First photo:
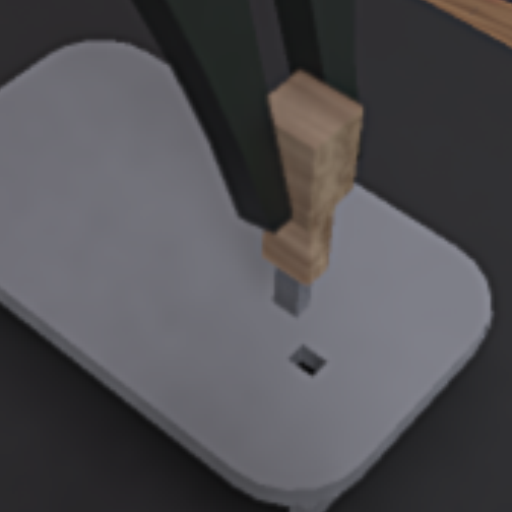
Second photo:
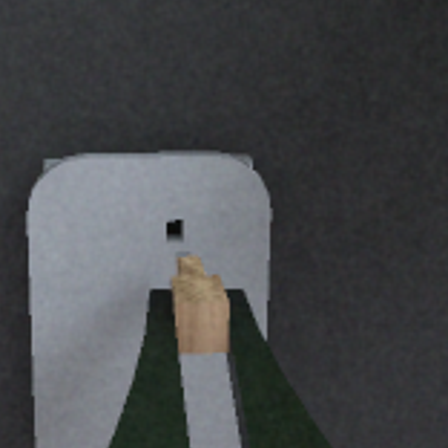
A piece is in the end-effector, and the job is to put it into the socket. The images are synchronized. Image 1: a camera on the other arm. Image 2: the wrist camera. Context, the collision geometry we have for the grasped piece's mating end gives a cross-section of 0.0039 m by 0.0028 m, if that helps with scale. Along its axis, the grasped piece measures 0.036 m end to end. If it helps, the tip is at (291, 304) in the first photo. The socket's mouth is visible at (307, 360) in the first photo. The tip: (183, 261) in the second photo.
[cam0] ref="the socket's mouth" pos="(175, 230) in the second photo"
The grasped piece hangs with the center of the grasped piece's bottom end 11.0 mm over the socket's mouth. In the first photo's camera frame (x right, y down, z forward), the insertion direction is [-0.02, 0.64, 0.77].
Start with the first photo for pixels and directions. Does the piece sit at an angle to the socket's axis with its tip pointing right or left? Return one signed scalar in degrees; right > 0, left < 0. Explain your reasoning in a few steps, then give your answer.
Tip at (291, 304)
30 mm back along its center line: (304, 146)
If it were straight, that would be at (304, 146)
The difference has a component of 0.0 px left
At about 8.85 px/mm, that's 0.0 / 8.85 = 0.0 mm
Its rear end leans asin(0.0 / 30) = 0° that way
Final answer: 0

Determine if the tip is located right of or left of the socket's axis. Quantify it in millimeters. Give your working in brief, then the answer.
Tip at (291, 304), socket at (307, 360)
Gap along the axis ≈ 11.0 mm
Pushed straight in, it lands at (287, 352)
Its miss has a component of 20.8 px left
Scale that way ≈ 7.33 px/mm
Offset = 20.8 / 7.33 = 2.8 mm
Final answer: 2.8 mm left

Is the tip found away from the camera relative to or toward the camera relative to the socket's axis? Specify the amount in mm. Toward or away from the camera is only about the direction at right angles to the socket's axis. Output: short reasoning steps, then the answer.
The first photo: tip at (291, 304), socket at (307, 360)
The second photo: tip at (183, 261), socket at (175, 230)
Let g be the gap along the axis, d the offset away from the first photo's camera, and s the offset to the right in the first photo
s ≈ -2.8 mm
In the first photo it looks 7.0 mm out along the axis: 0.56 g + 0.83 d + 0.01 s = 7.0
In the second photo it looks 0.0 mm across the axis (right is positive): -0.95 d - 0.33 s = 0.0
Solving: g = 11.1 mm, d = 1.0 mm
Final answer: 1.0 mm away
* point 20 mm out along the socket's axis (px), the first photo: (316, 270)
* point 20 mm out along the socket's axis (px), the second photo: (184, 261)
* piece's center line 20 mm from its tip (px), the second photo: (193, 295)
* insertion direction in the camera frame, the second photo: [0.00, -0.32, 0.95]
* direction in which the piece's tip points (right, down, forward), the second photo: [0.00, -0.32, 0.95]
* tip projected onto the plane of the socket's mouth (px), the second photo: (179, 244)
